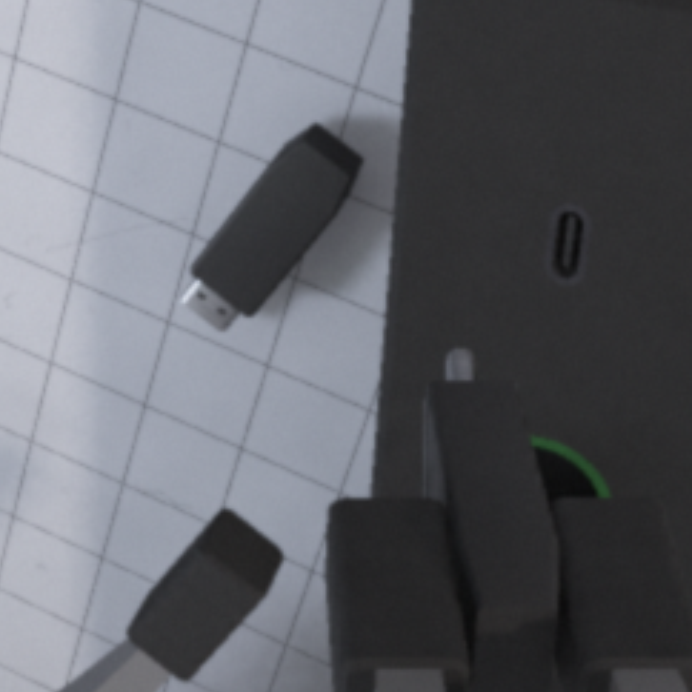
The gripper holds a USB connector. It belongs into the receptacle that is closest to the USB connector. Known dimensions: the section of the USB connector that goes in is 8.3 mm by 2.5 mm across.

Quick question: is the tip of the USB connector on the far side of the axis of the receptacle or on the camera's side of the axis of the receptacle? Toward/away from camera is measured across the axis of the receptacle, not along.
Camera's side
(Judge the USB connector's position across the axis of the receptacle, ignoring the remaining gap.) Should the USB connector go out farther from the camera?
Yes
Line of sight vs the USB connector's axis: 35.2°
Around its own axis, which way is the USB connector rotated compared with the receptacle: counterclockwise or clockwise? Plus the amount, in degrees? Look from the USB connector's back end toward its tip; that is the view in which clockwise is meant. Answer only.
Counterclockwise, 1.9°
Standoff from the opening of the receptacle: 43 mm
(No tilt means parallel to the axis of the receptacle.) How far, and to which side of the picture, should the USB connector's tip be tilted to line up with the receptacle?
19.9° to the right
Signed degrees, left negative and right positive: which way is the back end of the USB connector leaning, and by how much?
+19.9°
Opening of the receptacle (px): (567, 244)
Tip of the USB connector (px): (458, 384)
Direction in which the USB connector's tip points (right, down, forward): [0.00, -0.41, 0.91]
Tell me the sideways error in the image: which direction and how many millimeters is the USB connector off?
Left, 5 mm
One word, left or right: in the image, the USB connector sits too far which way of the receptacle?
left
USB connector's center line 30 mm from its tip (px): (504, 604)
